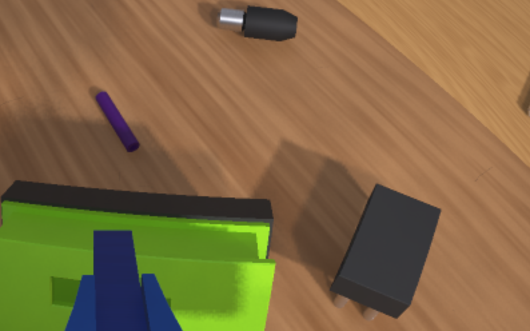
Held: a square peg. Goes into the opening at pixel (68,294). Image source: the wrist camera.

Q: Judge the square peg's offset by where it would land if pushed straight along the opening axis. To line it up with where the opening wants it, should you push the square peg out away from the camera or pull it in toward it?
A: Push out
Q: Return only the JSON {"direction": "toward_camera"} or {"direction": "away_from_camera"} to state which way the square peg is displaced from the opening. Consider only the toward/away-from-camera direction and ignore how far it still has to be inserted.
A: {"direction": "toward_camera"}
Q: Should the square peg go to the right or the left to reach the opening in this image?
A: The left
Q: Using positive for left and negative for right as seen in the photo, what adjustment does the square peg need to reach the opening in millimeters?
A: +5 mm
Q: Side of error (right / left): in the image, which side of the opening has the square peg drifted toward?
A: Right
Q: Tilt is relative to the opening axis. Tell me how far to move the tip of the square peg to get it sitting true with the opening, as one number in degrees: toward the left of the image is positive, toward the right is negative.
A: -12°
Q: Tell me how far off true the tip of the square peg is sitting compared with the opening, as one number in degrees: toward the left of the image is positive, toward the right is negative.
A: 12°
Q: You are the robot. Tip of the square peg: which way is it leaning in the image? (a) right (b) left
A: b
